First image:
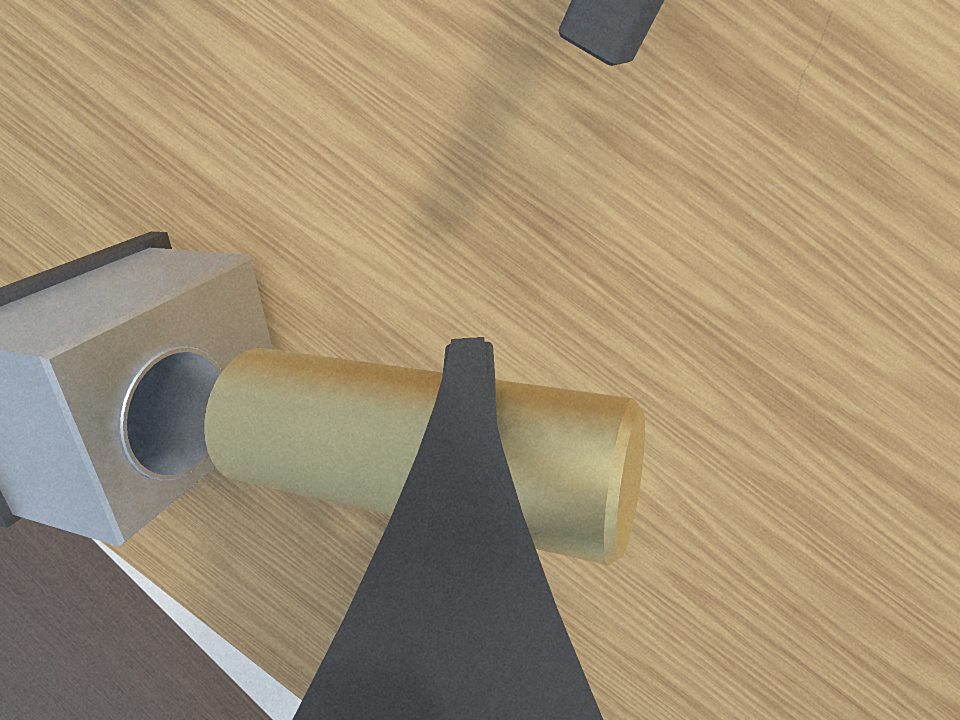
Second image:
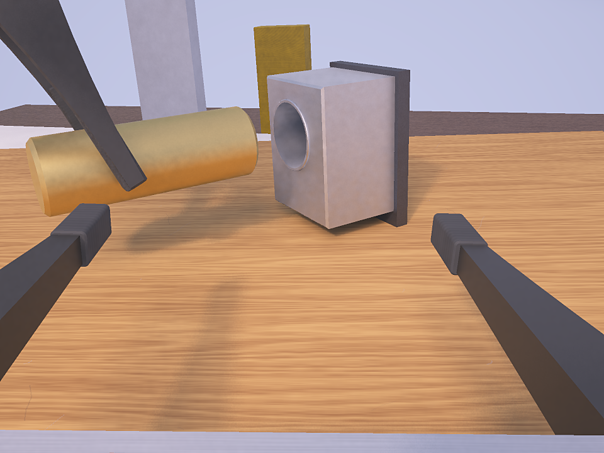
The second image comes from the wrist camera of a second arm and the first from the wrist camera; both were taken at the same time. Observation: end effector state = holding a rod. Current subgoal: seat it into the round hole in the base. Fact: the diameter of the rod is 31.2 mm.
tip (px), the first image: (249, 412)
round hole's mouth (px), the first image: (180, 413)
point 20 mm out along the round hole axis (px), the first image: (241, 425)
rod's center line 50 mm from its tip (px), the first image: (440, 447)
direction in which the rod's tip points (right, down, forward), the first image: [-0.92, -0.12, 0.36]
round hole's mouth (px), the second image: (289, 135)
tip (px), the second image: (244, 140)
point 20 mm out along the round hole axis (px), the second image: (252, 142)
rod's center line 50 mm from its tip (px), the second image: (136, 160)
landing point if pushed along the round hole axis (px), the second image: (296, 131)
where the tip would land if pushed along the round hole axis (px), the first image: (162, 397)

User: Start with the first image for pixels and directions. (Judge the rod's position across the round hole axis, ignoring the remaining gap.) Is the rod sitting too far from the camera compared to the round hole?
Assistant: No

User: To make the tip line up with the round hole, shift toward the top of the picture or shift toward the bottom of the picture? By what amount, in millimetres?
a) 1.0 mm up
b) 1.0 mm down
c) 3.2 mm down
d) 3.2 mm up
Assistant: c

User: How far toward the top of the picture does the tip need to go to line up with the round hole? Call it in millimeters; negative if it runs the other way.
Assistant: -3.2

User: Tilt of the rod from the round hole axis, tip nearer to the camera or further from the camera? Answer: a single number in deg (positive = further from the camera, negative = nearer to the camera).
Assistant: 0
